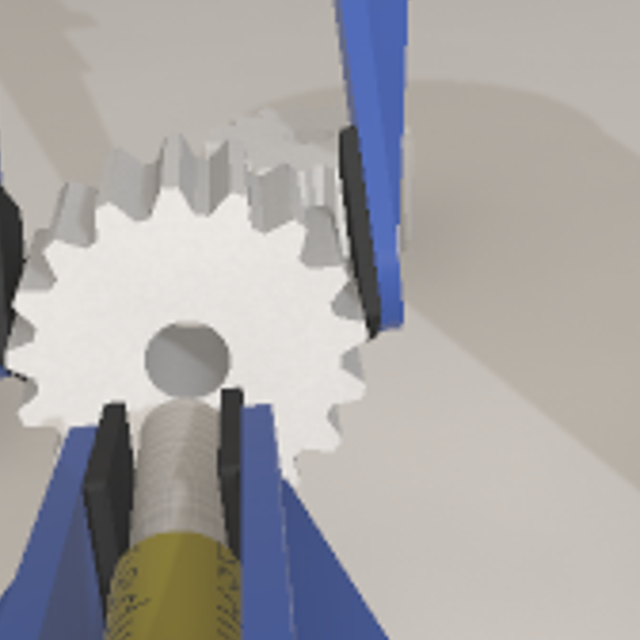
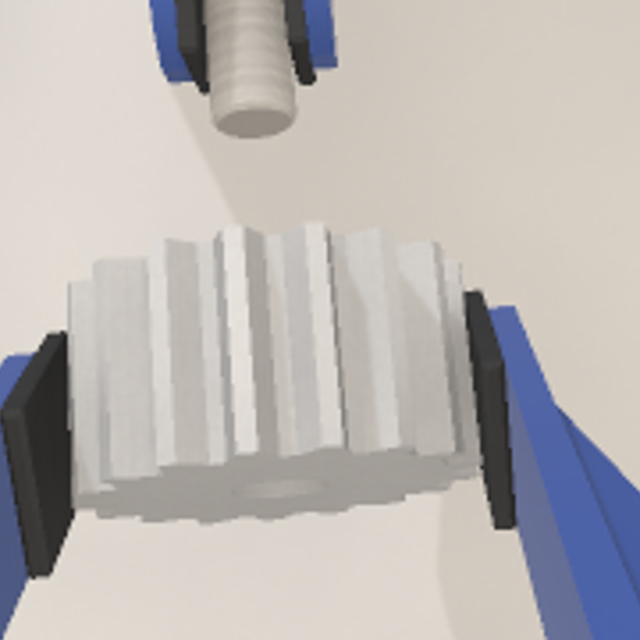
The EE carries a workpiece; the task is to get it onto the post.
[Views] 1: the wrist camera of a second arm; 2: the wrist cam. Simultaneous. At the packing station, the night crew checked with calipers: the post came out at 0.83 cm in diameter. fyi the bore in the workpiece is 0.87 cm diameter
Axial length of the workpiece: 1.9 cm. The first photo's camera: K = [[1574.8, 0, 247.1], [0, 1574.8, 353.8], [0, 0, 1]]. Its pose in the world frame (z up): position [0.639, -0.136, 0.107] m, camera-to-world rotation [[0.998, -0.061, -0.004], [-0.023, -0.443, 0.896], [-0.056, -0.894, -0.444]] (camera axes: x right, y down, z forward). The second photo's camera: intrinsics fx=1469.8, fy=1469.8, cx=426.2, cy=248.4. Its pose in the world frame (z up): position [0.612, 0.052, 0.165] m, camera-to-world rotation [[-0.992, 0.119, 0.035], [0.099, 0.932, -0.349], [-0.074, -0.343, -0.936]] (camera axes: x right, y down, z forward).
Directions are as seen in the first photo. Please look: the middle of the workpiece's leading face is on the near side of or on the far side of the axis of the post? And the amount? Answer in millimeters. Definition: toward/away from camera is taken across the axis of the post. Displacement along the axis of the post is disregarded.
0.0 mm
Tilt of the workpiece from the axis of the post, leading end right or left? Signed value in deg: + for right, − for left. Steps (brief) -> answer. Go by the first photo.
Leading end at (187, 360)
10 mm back along its center line: (188, 322)
If it were straight, that would be at (188, 322)
The difference has a component of 0.0 px left
At about 9.4 px/mm, that's 0.0 / 9.4 = 0.0 mm
Its tail end leans asin(0.0 / 10) = 0° that way
=> 0
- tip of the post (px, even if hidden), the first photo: (184, 436)
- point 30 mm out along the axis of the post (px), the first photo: (189, 310)
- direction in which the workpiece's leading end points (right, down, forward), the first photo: [0.02, 0.41, -0.91]
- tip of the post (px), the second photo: (254, 123)
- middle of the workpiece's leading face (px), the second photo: (266, 289)
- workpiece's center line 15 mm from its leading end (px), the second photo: (277, 448)
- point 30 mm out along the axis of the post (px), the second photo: (276, 428)
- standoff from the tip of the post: 16.8 mm
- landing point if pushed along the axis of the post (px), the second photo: (254, 123)
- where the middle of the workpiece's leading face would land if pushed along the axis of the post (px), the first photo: (184, 436)
